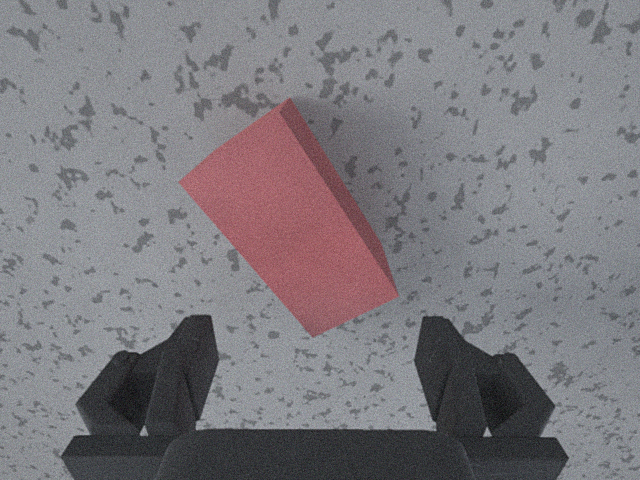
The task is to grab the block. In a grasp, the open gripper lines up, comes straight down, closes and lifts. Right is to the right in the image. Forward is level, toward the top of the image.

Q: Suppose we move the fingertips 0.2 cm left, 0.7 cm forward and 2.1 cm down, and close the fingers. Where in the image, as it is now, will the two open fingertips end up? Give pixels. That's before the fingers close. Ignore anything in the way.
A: (222, 288) and (402, 290)

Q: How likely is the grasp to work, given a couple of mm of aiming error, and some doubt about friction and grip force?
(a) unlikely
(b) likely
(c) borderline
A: a
